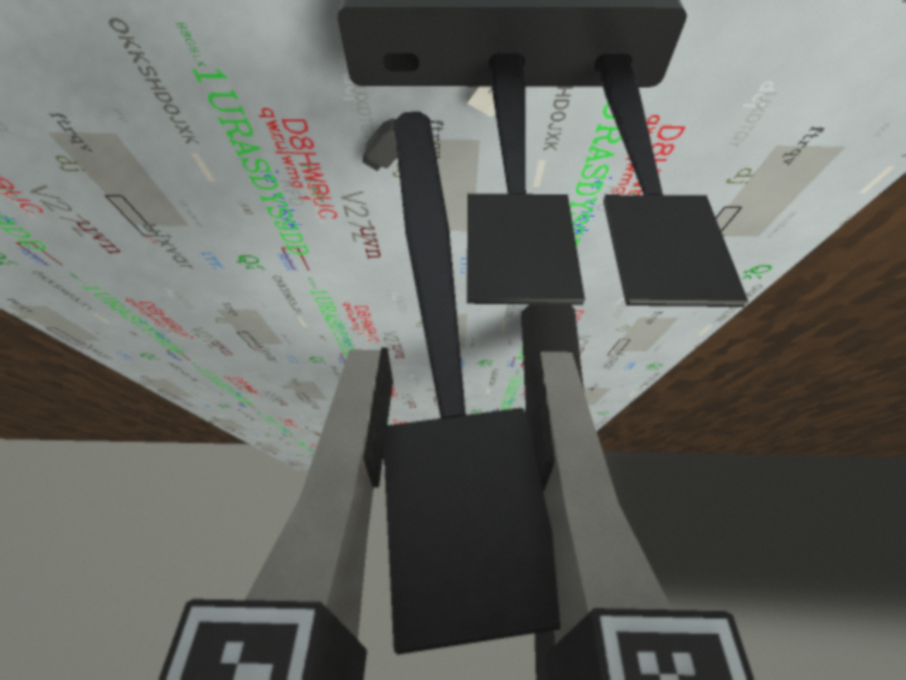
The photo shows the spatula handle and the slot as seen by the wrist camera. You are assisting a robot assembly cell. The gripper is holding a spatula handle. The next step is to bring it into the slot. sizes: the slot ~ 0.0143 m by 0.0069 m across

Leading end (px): (411, 115)
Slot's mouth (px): (401, 62)
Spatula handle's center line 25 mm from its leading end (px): (417, 162)
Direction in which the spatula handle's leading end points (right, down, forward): [-0.13, -0.84, 0.52]
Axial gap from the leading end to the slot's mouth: 38.7 mm
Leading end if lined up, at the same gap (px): (392, 122)
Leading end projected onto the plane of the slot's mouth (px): (418, 55)
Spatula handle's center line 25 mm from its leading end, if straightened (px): (405, 163)
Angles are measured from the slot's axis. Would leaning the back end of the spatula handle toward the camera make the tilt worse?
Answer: Yes
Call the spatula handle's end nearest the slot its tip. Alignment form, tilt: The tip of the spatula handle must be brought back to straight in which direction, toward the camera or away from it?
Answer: The tip must be brought back 2° toward the camera.
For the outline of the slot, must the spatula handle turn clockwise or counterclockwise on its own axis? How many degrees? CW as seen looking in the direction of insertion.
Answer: 1° clockwise
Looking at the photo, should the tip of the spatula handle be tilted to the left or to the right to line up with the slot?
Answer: To the right.
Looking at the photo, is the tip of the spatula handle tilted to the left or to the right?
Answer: To the left.
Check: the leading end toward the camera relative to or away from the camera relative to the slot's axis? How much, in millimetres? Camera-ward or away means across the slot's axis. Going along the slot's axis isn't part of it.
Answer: 4.0 mm toward
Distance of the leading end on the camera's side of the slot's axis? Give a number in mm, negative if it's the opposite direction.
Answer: 4.0
